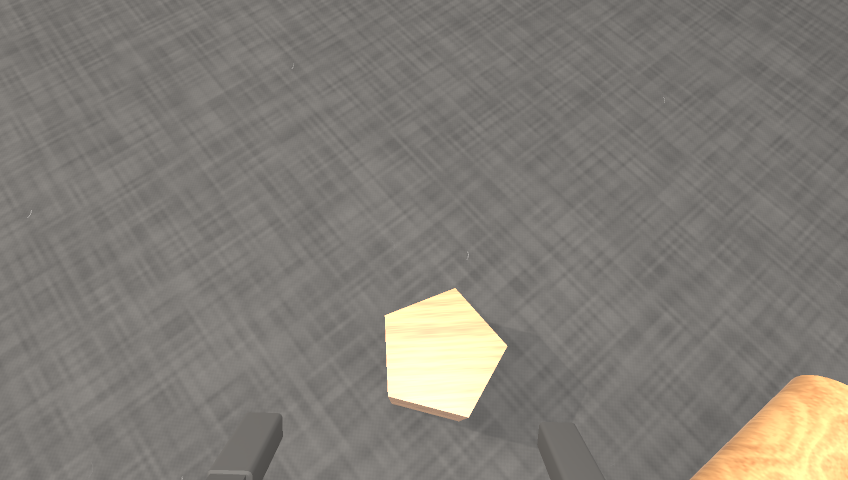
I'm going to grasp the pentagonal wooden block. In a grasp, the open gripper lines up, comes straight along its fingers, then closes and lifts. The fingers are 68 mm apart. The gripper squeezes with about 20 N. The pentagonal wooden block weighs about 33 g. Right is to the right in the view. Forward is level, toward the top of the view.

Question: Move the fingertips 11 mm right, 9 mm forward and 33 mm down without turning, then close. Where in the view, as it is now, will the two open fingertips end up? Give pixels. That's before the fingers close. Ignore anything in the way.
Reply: (343, 401) and (542, 408)

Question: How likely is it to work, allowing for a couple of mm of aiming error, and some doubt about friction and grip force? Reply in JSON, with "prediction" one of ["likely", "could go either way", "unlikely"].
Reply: {"prediction": "unlikely"}
